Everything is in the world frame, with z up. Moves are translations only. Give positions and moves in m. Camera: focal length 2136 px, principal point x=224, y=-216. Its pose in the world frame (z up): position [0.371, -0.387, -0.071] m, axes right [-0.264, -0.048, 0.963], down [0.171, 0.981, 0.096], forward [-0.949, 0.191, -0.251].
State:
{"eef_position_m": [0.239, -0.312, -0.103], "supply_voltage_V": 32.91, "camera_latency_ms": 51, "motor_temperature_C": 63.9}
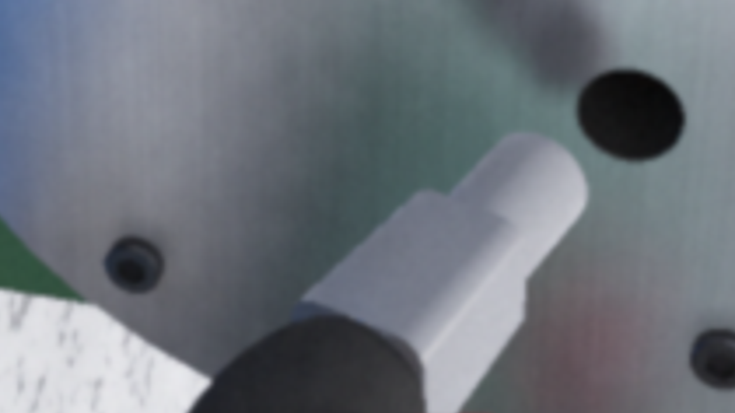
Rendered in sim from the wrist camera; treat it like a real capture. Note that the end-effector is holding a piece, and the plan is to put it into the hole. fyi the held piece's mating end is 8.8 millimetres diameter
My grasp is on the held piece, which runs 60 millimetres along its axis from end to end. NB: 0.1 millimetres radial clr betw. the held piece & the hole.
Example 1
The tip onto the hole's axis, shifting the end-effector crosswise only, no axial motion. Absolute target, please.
[0.239, -0.313, -0.097]

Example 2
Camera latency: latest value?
51 ms
